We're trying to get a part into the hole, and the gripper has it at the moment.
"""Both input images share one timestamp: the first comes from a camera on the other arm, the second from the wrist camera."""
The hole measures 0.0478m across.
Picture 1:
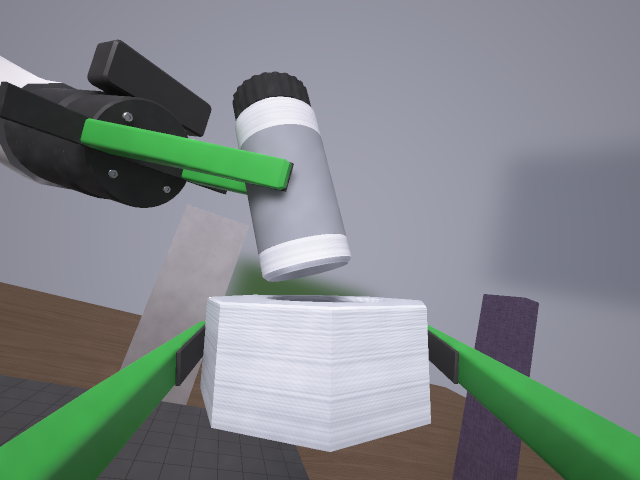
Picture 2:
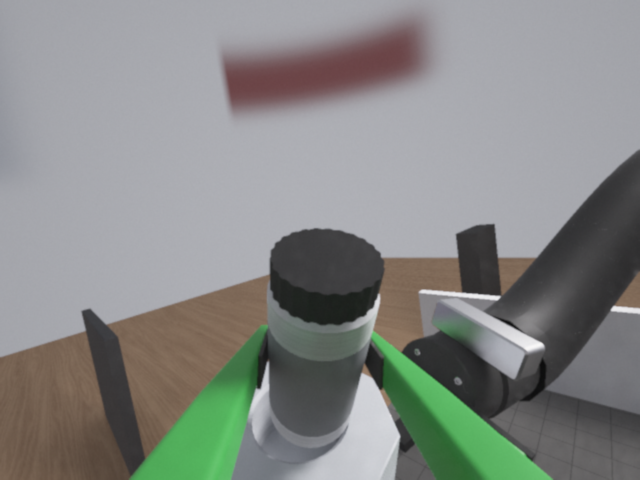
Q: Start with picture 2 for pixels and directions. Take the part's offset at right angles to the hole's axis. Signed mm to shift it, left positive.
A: 5.7 mm
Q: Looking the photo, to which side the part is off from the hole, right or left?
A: Right
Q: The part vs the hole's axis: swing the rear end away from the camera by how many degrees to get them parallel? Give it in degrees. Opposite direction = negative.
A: 14
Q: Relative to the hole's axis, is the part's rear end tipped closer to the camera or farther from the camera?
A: closer
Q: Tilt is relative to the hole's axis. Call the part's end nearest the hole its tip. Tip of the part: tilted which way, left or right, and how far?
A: 3° to the left
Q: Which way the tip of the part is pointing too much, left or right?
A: It points too much to the left.
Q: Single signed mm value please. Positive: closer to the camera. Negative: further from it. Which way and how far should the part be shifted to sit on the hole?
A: -5.8
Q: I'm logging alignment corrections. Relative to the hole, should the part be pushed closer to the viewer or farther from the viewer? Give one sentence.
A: It should be pushed farther from the viewer.
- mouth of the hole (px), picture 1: (325, 298)
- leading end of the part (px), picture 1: (308, 272)
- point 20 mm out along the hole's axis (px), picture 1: (326, 253)
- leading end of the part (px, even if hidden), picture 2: (310, 403)
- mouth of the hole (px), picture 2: (299, 411)
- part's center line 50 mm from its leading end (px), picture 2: (318, 332)
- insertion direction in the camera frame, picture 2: [-0.01, 0.95, 0.30]
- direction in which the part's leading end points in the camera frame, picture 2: [-0.08, 0.85, 0.52]
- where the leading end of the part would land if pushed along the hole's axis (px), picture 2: (310, 421)
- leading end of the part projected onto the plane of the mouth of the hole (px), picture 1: (307, 298)
